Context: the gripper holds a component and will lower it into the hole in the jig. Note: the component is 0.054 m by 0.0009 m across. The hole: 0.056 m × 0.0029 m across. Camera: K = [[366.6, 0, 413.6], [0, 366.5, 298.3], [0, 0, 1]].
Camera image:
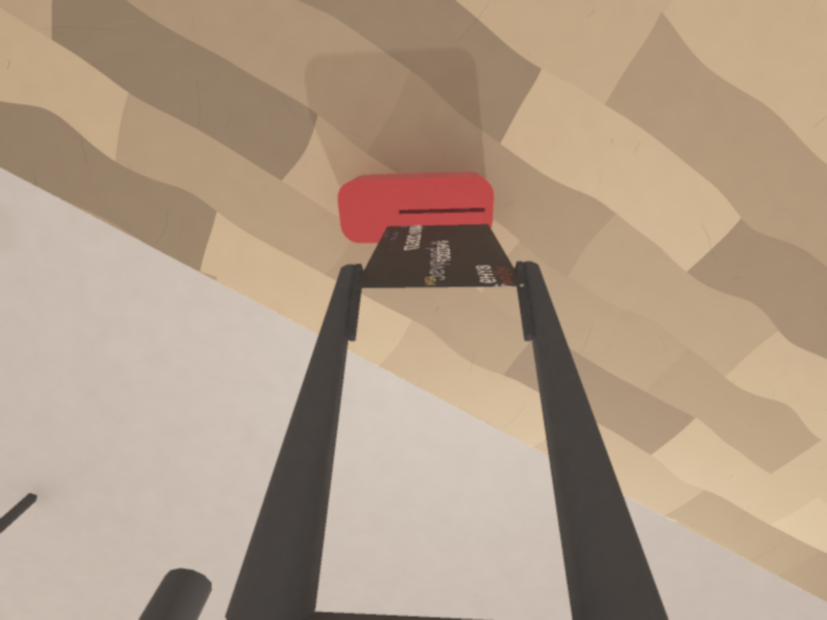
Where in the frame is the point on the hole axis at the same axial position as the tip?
(442, 226)
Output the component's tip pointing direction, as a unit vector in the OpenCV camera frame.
[0.05, -0.41, 0.91]
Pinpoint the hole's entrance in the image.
(441, 210)
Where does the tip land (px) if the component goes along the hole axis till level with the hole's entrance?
(437, 210)
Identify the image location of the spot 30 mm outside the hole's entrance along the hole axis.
(442, 220)
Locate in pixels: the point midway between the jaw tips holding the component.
(437, 266)
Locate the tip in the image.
(437, 225)
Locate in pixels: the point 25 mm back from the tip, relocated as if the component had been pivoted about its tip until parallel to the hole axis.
(437, 237)
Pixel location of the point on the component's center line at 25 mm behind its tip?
(437, 237)
